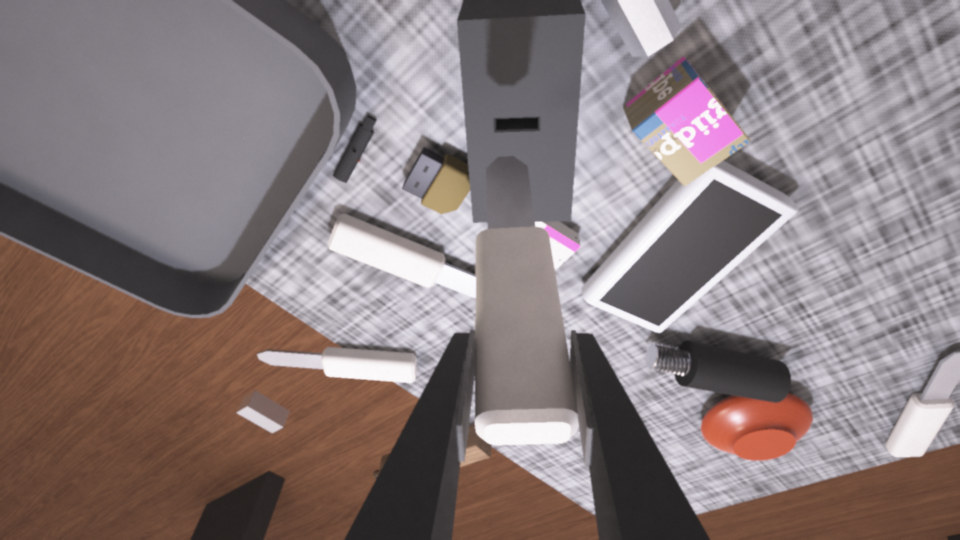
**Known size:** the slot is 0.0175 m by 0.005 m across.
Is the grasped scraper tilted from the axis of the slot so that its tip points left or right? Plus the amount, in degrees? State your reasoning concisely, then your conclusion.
Tip at (505, 157)
50 mm back along its center line: (512, 247)
If it were straight, that would be at (503, 240)
The difference has a component of 9.7 px right
At about 3.41 px/mm, that's 9.7 / 3.41 = 2.8 mm
Its back end leans asin(2.8 / 50) = 3° that way, so its tip points left
Final answer: 3° left
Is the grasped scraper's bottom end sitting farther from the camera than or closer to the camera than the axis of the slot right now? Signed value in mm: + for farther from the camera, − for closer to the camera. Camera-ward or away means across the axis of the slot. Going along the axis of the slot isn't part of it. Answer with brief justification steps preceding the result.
Tip at (505, 157), slot at (516, 124)
Gap along the axis ≈ 26.8 mm
Pushed straight in, it lands at (506, 125)
Its miss has a component of 1.0 px farther from the camera
Scale that way ≈ 2.3 px/mm
Offset = 1.0 / 2.3 = 0.4 mm
Final answer: 0.4
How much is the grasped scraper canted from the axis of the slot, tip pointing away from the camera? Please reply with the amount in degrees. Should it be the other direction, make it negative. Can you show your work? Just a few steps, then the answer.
Tip at (505, 157)
50 mm back along its center line: (512, 247)
If it were straight, that would be at (503, 240)
The difference has a component of 6.4 px farther from the camera
At about 2.68 px/mm, that's 6.4 / 2.68 = 2.4 mm
Its back end leans asin(2.4 / 50) = 3° that way, so its tip points closer to the camera
Final answer: -3
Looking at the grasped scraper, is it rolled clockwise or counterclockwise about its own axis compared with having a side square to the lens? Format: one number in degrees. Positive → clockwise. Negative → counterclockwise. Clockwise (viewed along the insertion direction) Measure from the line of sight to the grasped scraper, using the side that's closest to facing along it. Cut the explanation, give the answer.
3
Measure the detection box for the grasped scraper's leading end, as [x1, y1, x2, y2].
[498, 155, 513, 159]
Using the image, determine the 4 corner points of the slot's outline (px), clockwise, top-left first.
(495, 119), (538, 117), (538, 129), (495, 130)
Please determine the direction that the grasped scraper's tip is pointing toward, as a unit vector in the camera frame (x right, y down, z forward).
[0.01, -0.67, 0.74]
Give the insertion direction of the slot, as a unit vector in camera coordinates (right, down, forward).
[0.07, -0.64, 0.77]
